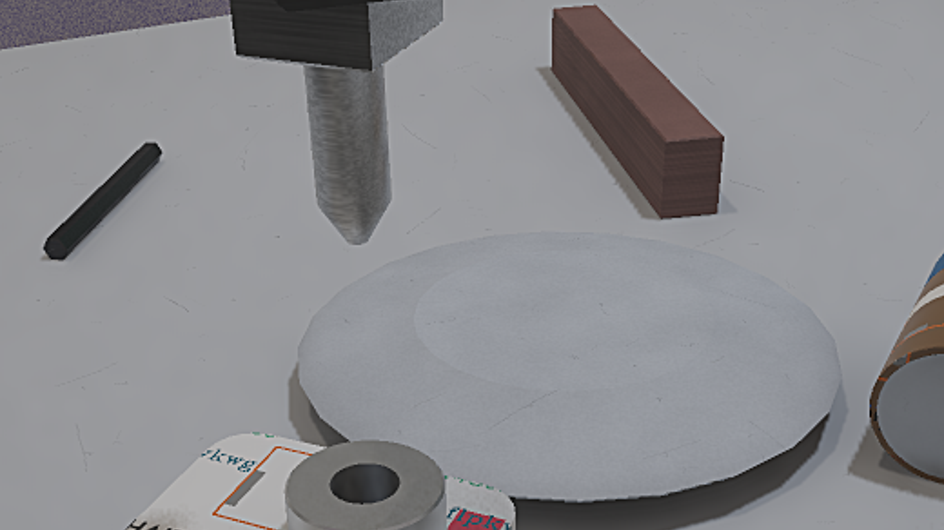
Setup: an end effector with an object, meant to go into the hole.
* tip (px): (357, 240)
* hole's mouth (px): (364, 483)
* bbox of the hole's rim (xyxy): [329, 463, 399, 504]
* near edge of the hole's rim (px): (366, 504)
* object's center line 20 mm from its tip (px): (345, 94)
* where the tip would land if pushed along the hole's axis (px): (372, 481)
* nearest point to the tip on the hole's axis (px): (349, 241)
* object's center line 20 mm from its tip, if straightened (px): (348, 92)

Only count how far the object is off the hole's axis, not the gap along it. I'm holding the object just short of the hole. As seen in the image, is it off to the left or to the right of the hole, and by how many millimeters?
To the right, 1.1 mm

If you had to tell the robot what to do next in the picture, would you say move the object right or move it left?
I'd say move it left.

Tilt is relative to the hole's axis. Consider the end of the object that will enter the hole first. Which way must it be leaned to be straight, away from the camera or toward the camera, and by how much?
Toward the camera, 2°

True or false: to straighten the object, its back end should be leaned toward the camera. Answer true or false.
false

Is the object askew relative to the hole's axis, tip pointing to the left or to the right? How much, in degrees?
1° right
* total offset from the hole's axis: 1.2 mm
